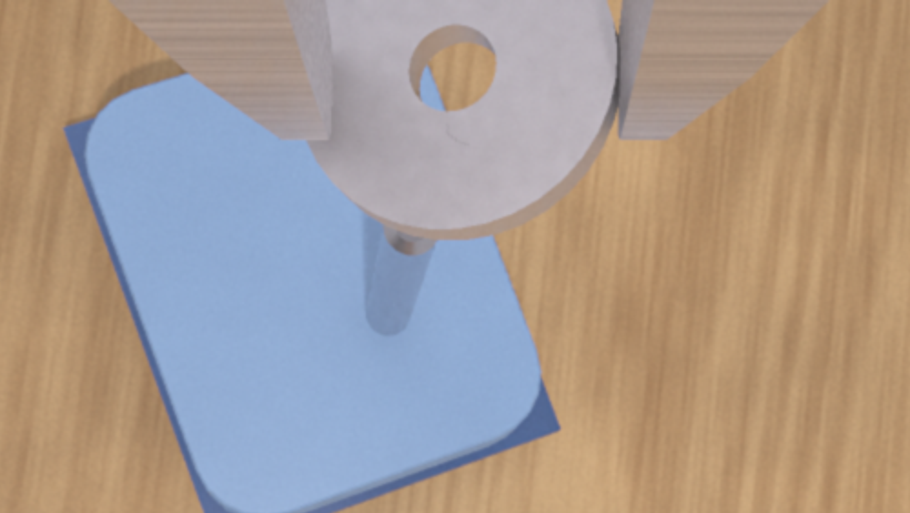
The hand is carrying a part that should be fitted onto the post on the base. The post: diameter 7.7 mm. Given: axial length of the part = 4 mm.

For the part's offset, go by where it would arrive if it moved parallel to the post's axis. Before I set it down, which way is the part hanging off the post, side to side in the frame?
Right
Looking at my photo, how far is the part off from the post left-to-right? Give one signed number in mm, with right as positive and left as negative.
+1.1 mm
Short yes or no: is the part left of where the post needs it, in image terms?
No
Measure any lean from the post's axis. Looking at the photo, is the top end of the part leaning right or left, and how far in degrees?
Left, 19°
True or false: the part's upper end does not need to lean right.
false
